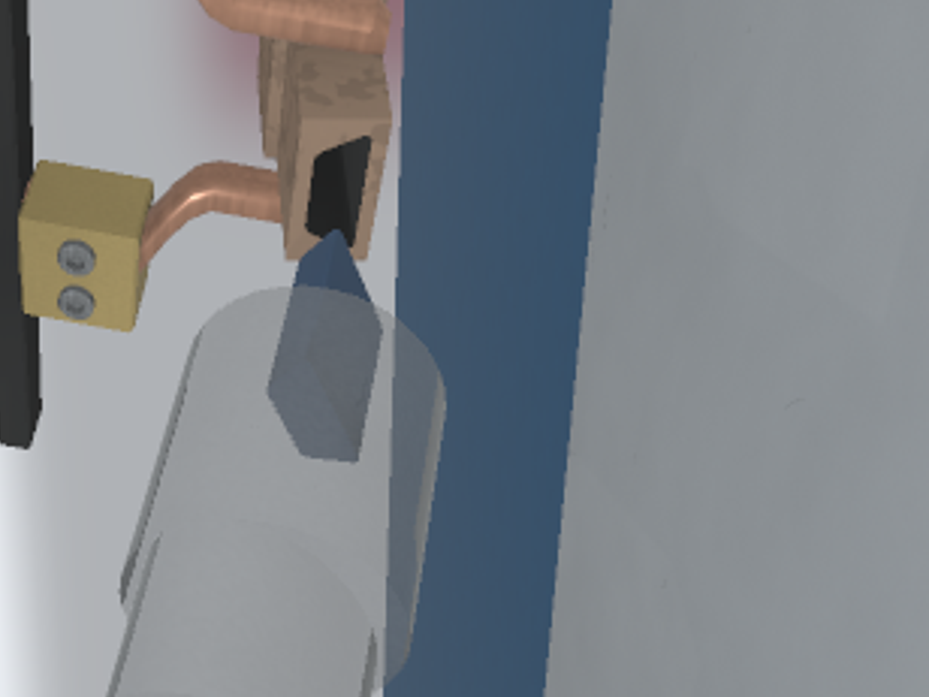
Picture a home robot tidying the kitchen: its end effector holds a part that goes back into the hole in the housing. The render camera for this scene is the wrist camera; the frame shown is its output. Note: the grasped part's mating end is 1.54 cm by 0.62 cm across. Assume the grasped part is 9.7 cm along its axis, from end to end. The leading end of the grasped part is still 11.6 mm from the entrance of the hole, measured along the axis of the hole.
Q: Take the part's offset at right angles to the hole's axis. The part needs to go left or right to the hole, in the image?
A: Right
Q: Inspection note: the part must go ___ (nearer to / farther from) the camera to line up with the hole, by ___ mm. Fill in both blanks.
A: Nearer to, 3.4 mm
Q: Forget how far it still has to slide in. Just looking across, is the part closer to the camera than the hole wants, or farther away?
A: farther away
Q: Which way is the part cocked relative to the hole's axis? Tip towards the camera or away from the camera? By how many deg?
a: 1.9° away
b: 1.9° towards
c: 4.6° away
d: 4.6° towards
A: c
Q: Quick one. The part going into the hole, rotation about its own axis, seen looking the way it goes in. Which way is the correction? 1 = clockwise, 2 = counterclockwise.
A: 1
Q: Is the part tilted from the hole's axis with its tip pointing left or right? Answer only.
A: Right
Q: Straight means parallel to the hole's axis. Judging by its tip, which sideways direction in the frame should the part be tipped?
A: Left
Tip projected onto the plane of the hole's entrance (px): (331,219)
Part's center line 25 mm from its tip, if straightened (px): (357,448)
